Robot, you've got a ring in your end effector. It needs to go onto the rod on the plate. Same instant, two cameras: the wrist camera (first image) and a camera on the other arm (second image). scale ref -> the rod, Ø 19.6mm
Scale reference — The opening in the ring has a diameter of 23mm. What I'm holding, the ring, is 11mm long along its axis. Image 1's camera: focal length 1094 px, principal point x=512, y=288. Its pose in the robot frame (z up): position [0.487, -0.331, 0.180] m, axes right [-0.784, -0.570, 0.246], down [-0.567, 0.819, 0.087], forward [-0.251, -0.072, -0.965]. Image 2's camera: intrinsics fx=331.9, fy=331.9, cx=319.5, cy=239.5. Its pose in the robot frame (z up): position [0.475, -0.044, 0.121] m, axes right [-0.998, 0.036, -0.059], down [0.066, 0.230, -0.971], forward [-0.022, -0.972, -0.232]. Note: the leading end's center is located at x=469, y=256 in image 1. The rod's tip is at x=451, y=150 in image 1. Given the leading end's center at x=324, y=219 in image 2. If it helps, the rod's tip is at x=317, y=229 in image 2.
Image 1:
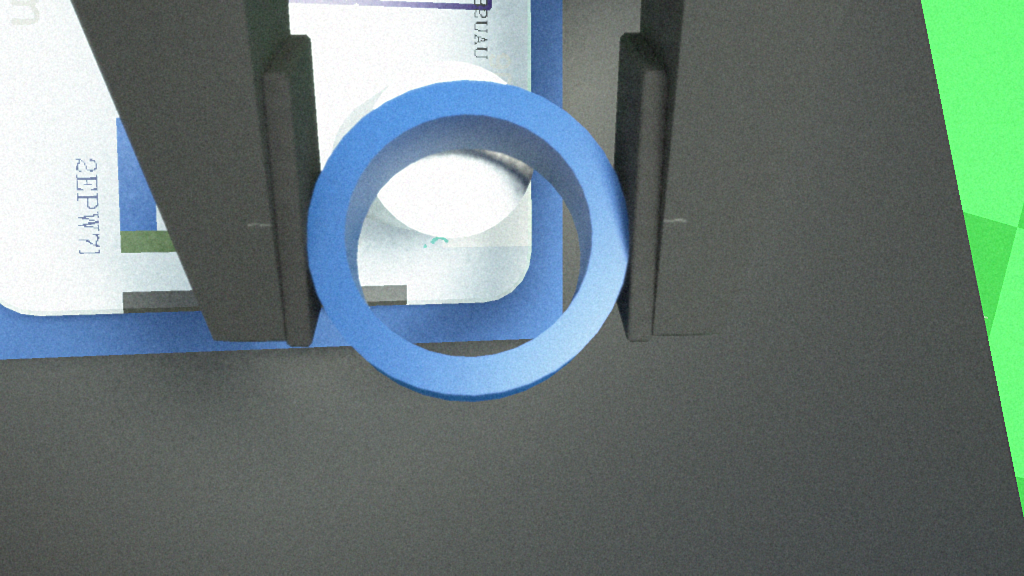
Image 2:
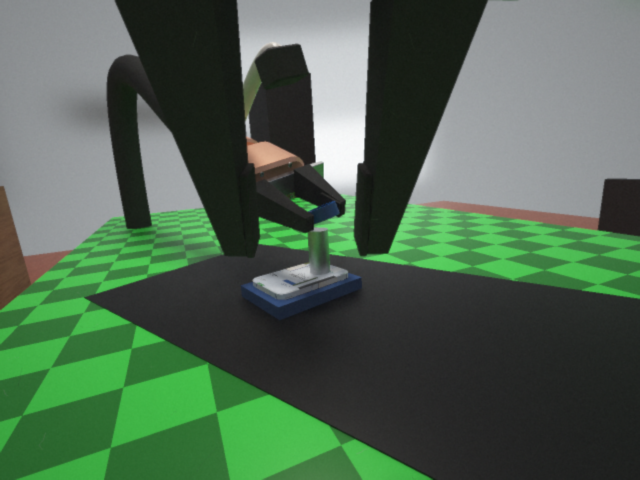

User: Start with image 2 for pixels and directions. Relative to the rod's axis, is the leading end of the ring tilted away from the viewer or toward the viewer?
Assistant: toward
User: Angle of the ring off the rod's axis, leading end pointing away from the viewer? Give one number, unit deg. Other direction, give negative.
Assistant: -4
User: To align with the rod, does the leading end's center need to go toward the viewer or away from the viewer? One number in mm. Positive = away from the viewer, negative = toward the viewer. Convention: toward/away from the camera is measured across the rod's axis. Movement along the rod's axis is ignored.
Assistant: 9.2
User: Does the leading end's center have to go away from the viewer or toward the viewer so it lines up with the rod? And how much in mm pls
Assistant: 9.2 mm away
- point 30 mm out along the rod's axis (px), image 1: x=519, y=137
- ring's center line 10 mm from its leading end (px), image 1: x=469, y=236
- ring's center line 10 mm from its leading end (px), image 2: x=320, y=208
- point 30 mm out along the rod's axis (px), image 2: x=315, y=197
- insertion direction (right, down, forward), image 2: [0.06, 0.97, 0.23]
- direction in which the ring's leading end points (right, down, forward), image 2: [0.37, 0.92, 0.15]
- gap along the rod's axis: 10.9 mm
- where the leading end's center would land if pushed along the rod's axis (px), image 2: x=324, y=231
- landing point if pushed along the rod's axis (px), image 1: x=449, y=250
